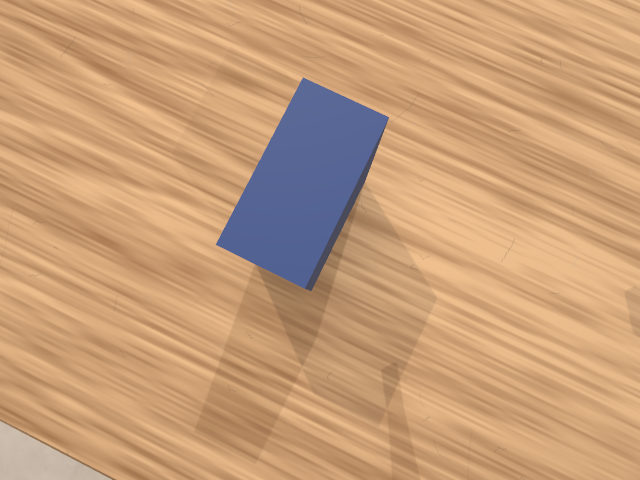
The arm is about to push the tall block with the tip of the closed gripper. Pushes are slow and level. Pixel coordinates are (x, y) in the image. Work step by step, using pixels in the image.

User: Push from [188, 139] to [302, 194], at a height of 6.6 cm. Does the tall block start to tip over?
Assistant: Center of mass: [308, 205]
The push is 6.6 cm up, and the edge of the base is 1.6 cm past the center of mass.
Tipping takes table friction over about 0.2, and most tables have more.
Answer: Yes.
